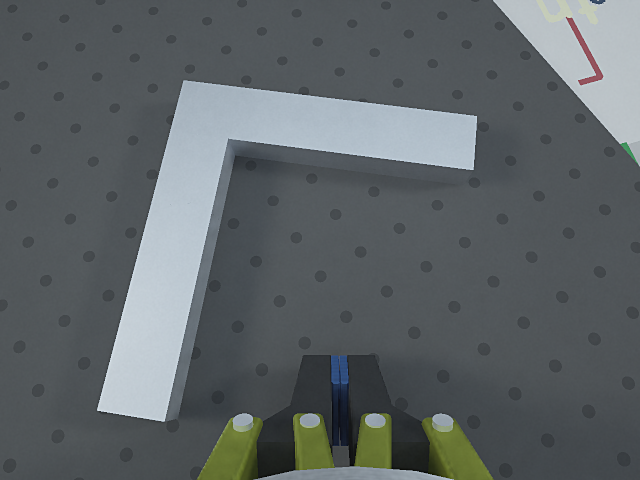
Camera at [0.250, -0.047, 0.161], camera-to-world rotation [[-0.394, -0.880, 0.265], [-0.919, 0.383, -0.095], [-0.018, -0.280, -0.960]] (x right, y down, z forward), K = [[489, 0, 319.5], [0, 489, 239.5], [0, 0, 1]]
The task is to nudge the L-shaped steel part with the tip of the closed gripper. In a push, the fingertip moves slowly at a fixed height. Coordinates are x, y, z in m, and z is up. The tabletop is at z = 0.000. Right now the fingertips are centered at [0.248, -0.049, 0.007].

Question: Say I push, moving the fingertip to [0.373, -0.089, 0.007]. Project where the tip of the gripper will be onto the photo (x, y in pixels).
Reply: [301, 22]

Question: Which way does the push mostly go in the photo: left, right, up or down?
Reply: up

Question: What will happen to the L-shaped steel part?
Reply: It slides, and turns counterclockwise by about 25° (seen from above).

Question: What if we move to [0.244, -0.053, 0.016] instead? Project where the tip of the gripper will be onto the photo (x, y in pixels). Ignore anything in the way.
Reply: [355, 394]

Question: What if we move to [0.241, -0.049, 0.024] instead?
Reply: [350, 410]
